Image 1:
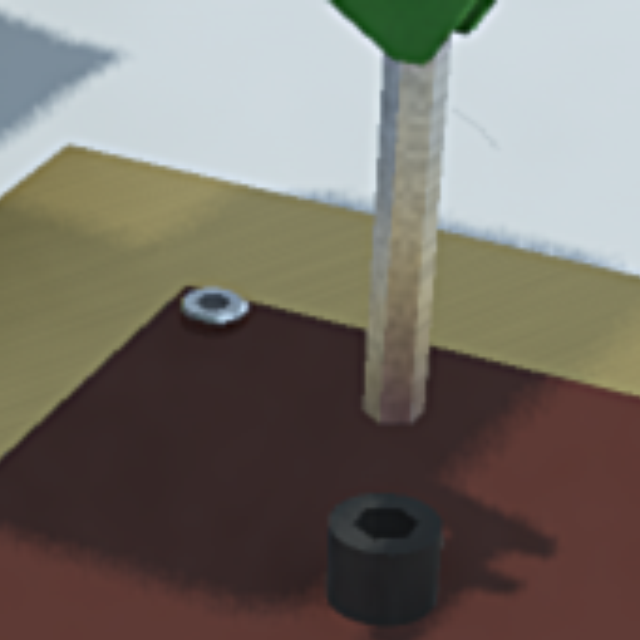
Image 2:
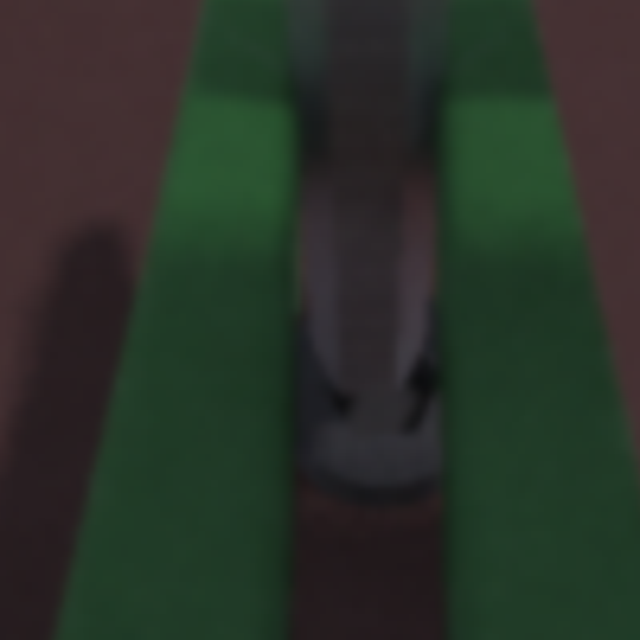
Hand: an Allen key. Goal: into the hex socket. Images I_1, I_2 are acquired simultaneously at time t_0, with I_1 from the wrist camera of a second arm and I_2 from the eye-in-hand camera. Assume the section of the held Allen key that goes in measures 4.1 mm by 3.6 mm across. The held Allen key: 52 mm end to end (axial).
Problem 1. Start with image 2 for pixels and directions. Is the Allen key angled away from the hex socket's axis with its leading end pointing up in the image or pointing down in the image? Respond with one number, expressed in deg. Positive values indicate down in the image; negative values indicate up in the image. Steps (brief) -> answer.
Leading end at (368, 348)
30 mm back along its center line: (368, 130)
If it were straight, that would be at (368, 130)
The difference has a component of 0.0 px up in the image
At about 33.51 px/mm, that's 0.0 / 33.51 = 0.0 mm
Its rear end leans asin(0.0 / 30) = 0° that way
Answer: 0
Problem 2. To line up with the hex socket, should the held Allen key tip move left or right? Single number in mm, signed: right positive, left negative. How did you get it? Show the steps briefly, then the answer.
Leading end at (368, 348), hex socket at (382, 384)
Gap along the axis ≈ 8.2 mm
Pushed straight in, it lands at (368, 391)
Its miss has a component of 14.7 px left
Scale that way ≈ 25.0 px/mm
Offset = 14.7 / 25.0 = 0.6 mm
Answer: 0.6
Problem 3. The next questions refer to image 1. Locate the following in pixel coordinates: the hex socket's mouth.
(386, 523)
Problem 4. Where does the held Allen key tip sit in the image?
(393, 413)
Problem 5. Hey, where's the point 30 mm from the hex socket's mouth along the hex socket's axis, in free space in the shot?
(413, 103)
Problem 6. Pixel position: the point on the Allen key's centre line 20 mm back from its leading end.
(412, 127)
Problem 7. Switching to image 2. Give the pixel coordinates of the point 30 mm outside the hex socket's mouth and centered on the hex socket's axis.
(386, 194)
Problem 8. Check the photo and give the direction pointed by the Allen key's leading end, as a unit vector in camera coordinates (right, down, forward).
[0.00, 0.32, 0.95]
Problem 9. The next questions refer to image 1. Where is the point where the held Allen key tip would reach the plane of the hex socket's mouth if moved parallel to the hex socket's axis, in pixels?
(386, 518)
